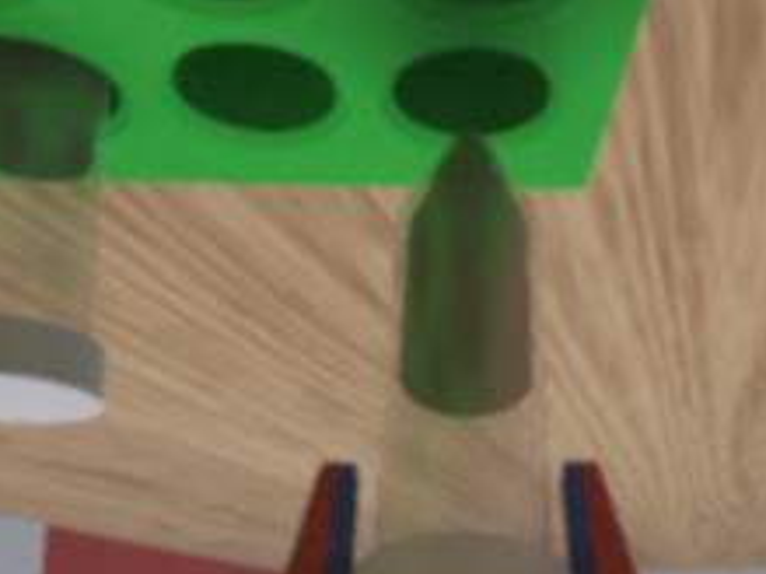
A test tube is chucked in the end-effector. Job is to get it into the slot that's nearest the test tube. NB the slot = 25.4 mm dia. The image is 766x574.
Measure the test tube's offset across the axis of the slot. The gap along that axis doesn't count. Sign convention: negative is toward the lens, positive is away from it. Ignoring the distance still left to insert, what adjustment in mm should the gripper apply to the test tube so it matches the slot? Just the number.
-6.6
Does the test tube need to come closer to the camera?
Yes.
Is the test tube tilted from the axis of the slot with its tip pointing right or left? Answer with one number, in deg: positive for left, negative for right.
-1.2
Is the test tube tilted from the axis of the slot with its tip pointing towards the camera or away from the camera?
Away
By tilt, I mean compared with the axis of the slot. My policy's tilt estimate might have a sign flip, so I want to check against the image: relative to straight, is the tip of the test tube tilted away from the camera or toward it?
The tip is tilted away from the camera.
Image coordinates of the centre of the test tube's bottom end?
(470, 144)
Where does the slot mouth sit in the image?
(472, 105)
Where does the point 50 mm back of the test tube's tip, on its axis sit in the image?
(465, 389)
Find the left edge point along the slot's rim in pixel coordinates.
(392, 105)
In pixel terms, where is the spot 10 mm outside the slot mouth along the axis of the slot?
(473, 163)
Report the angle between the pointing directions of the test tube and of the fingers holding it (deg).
8.0°
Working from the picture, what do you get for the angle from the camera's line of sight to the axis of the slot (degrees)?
58.0°
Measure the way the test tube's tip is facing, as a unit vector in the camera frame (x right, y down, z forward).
[0.00, -0.84, 0.54]
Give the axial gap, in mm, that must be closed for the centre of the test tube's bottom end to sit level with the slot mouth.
2.9 mm
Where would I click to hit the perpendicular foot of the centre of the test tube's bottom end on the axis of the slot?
(472, 122)
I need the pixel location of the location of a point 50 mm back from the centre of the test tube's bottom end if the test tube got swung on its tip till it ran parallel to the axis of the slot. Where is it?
(473, 440)
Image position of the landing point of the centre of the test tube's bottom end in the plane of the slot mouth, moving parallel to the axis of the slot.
(469, 128)
